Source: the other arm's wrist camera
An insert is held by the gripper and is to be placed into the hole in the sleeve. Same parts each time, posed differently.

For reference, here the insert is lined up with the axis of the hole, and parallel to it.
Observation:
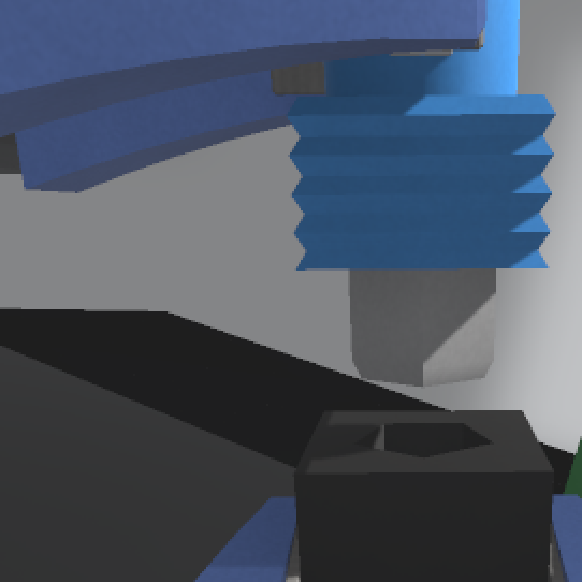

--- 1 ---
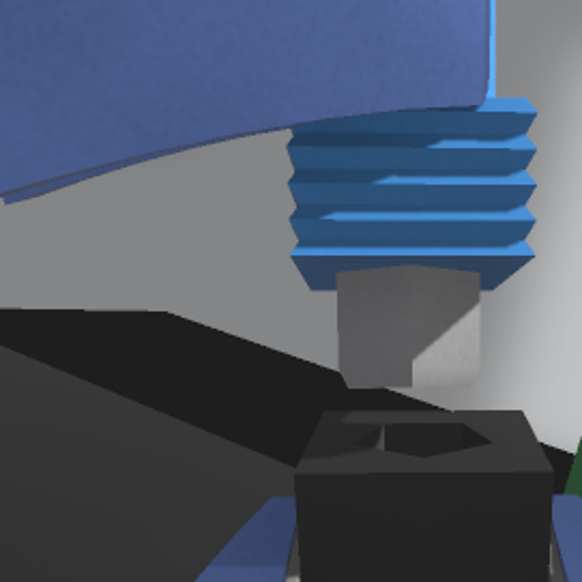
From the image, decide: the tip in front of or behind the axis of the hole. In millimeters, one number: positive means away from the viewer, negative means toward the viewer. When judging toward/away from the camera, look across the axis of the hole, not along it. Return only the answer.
0
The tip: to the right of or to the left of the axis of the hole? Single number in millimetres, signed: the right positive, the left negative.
-2

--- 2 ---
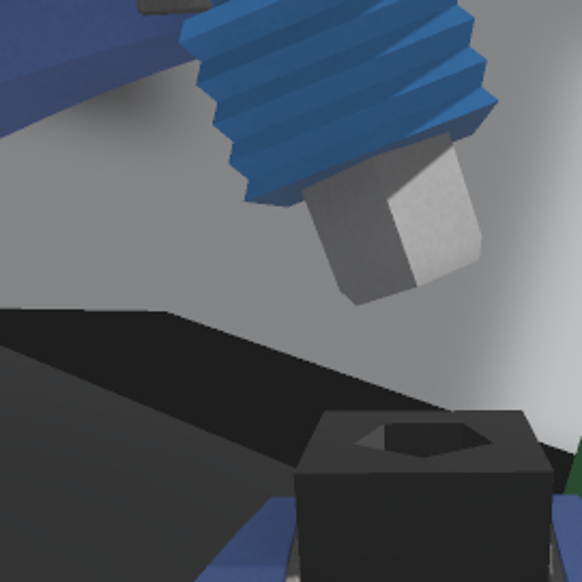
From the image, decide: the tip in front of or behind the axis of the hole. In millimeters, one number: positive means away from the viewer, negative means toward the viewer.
-3
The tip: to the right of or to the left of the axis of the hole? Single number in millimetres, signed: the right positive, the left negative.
-1

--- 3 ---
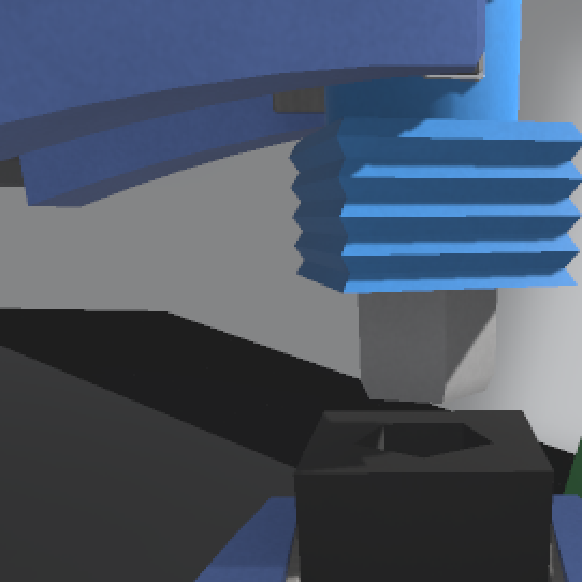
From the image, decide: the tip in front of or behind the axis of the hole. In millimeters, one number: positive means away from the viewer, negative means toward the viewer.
0
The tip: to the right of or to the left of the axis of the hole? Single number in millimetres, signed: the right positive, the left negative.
0

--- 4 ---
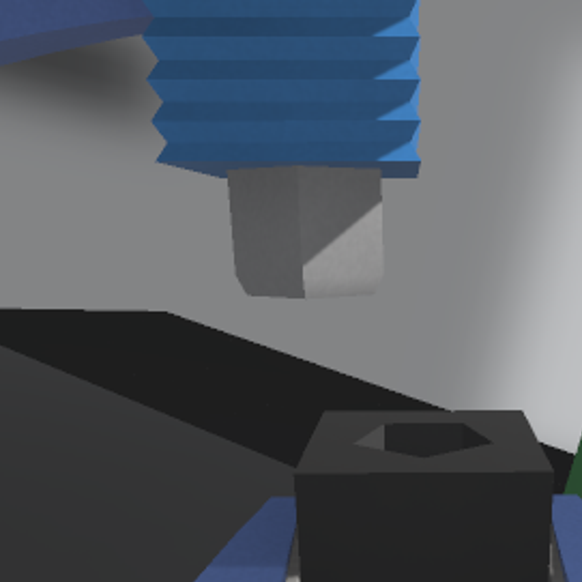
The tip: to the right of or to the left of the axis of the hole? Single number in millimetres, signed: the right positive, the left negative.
-15

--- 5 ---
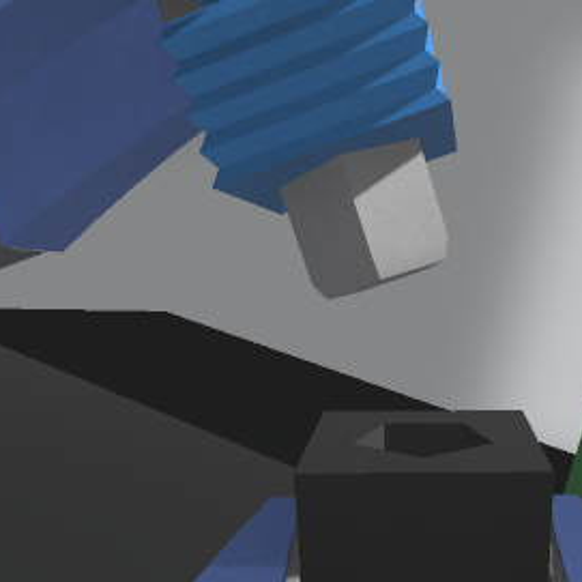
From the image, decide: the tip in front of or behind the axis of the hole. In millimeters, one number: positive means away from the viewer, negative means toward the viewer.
3
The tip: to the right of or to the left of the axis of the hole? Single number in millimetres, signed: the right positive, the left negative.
-5

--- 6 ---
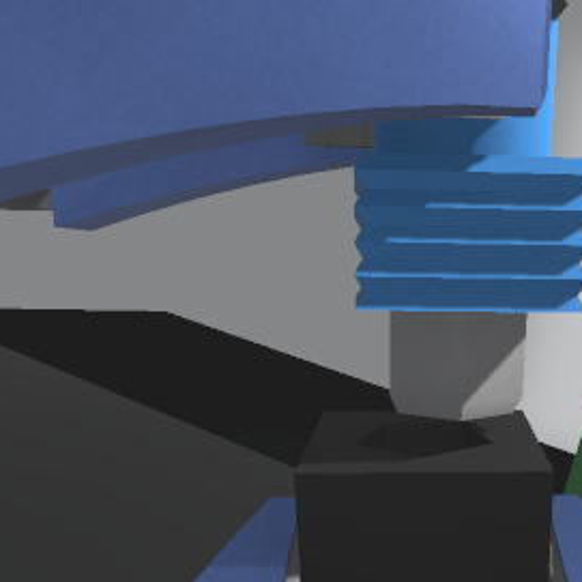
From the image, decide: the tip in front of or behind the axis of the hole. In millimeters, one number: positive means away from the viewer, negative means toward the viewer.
5
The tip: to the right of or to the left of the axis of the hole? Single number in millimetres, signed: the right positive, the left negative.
4

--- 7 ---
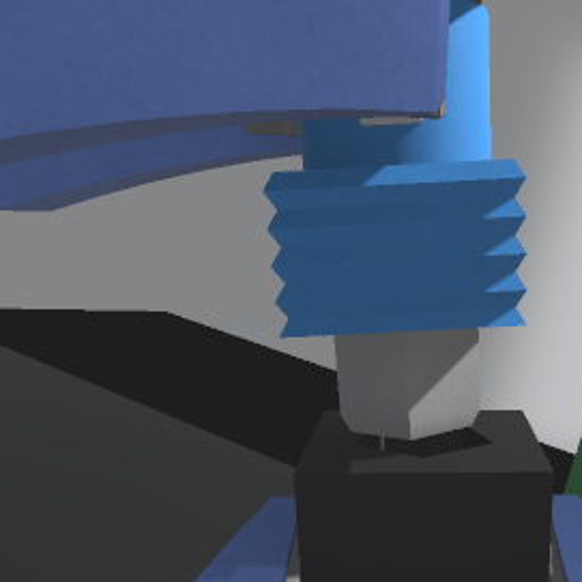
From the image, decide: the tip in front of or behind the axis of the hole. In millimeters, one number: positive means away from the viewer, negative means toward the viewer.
-1
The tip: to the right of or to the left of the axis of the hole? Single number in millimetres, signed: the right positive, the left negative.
-2
